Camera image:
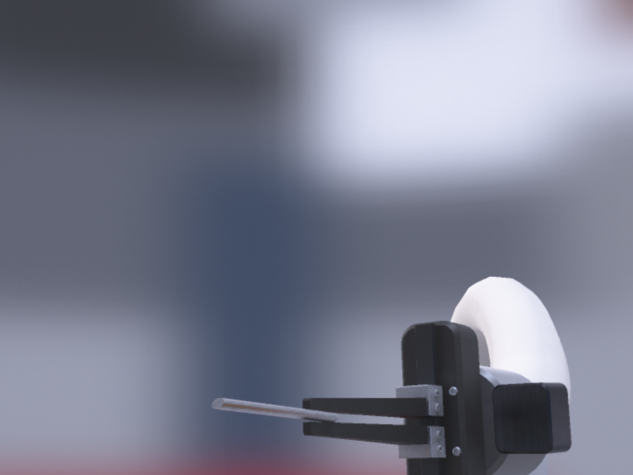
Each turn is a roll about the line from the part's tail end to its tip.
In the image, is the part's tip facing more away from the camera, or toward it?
Toward
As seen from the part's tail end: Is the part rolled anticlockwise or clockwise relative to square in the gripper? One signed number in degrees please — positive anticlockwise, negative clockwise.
-19
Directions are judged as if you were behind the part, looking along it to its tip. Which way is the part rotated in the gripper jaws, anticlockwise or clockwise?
Clockwise
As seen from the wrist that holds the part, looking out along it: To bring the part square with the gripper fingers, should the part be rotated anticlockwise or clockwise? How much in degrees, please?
19° anticlockwise
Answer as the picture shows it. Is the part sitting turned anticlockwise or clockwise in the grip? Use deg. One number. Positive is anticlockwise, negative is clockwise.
19
